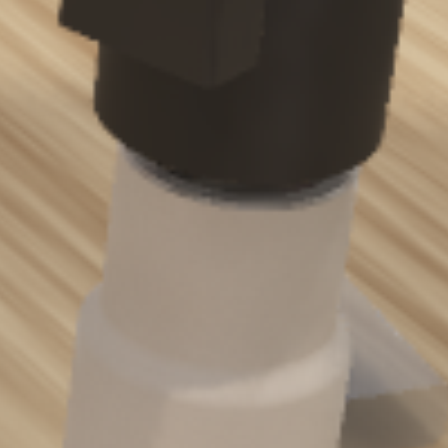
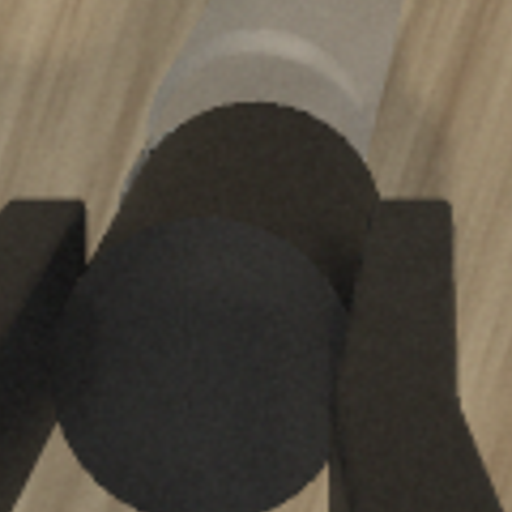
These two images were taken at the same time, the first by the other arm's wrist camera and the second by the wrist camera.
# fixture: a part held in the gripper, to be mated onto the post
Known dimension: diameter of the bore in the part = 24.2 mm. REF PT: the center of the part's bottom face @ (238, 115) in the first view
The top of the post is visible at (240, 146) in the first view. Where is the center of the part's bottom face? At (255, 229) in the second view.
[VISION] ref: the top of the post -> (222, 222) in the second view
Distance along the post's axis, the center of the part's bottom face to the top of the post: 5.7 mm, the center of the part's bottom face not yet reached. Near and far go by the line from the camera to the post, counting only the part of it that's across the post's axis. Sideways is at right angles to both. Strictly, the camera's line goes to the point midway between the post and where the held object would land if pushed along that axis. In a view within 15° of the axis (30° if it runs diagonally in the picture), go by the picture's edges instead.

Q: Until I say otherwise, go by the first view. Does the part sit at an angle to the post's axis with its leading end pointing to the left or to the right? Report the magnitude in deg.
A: 0 degrees
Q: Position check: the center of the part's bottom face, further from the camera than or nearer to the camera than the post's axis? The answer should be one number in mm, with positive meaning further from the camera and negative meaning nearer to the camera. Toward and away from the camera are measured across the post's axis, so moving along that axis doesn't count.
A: -5
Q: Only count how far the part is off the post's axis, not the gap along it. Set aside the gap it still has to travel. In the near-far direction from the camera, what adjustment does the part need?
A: Move it farther from the camera.
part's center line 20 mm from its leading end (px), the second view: (214, 341)
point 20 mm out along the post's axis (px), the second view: (179, 329)
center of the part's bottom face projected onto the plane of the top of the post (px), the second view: (264, 202)
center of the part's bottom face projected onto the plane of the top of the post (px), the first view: (231, 170)
